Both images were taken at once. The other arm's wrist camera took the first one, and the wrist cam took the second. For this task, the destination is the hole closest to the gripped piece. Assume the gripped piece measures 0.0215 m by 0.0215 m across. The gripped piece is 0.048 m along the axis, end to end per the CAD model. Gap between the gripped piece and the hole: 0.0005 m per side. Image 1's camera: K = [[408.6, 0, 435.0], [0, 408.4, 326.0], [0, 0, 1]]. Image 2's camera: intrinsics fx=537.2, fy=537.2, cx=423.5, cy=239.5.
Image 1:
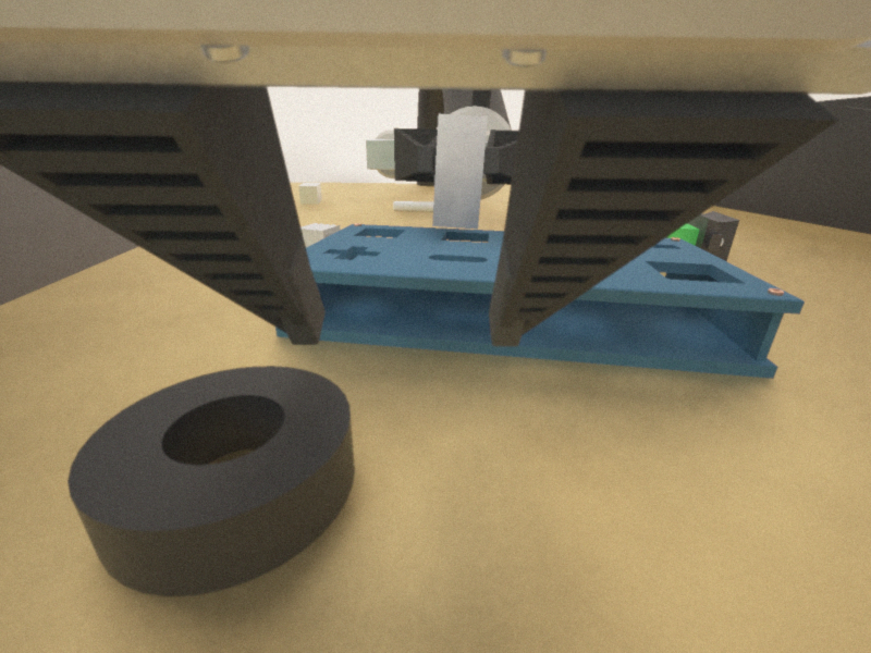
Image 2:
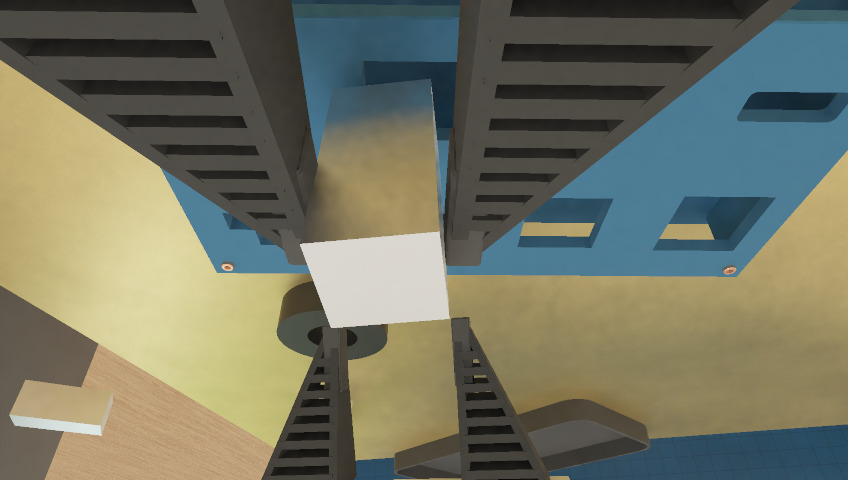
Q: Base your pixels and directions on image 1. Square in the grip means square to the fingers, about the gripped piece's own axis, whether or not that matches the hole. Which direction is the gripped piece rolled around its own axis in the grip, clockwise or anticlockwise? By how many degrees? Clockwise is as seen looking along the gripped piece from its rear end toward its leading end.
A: Anticlockwise, 7°
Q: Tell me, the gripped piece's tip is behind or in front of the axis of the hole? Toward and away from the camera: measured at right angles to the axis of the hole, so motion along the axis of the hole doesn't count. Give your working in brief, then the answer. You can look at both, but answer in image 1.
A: Image 1: leading end at (454, 227), hole at (466, 236)
Image 2: leading end at (388, 126), hole at (413, 103)
Let g be the gap along the axis, d the offset away from image 1's camera, and s the offset to the right in image 1
s ≈ -5.9 mm
In image 1 it looks 4.4 mm out along the axis: 0.98 g + 0.2 d = 4.4
In image 2 it looks 5.2 mm out along the axis: 0.63 g - 0.77 d - 0.08 s = 5.2
Solving: g = 4.9 mm, d = -2.1 mm
=> In front
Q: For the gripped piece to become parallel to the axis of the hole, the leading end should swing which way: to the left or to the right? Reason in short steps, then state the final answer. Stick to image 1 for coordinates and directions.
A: Leading end at (454, 227)
30 mm back along its center line: (459, 162)
If it were straight, that would be at (457, 161)
The difference has a component of 1.9 px to the right
At about 2.13 px/mm, that's 1.9 / 2.13 = 0.9 mm
Its rear end leans asin(0.9 / 30) = 2° that way, so its leading end points to the left
=> Right
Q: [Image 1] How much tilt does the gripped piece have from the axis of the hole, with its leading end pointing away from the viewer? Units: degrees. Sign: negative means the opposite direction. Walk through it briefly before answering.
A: If it were straight, the gripped piece would be seen about 80° from end-on
It's seen about 89° from end-on
Its rear end leans 89 - 80 = 9° away from the viewer, so its leading end points toward the viewer
=> -9
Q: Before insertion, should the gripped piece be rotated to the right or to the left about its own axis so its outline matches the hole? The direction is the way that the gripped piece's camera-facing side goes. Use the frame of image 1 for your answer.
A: Left
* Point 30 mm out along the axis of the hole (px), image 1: (469, 173)
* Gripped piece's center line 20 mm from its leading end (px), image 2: (385, 180)
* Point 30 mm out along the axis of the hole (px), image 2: (411, 201)
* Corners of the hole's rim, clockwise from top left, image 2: (361, 61), (465, 62), (459, 140), (368, 139)
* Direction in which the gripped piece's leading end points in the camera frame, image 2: [-0.02, -0.70, 0.72]
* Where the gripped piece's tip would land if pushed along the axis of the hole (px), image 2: (389, 112)
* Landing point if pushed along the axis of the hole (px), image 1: (454, 237)
